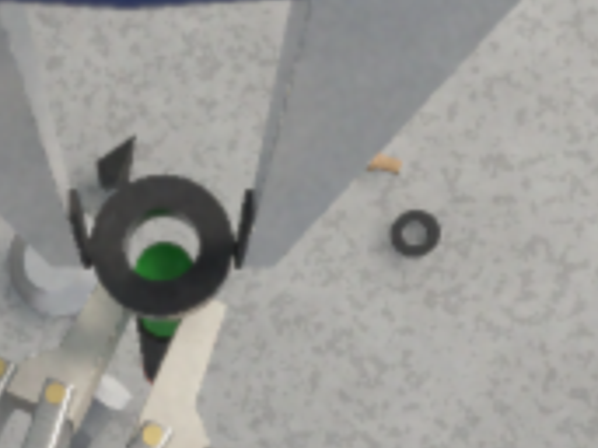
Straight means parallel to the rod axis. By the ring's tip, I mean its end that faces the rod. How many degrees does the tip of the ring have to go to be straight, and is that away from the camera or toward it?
8°, toward the camera
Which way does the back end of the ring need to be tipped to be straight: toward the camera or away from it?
The back end needs to be tipped away from the camera.
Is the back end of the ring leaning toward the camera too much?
Yes
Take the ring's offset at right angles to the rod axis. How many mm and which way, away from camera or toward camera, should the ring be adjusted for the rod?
1.8 mm toward the camera.
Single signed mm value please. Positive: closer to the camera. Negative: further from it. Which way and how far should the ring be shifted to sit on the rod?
1.8
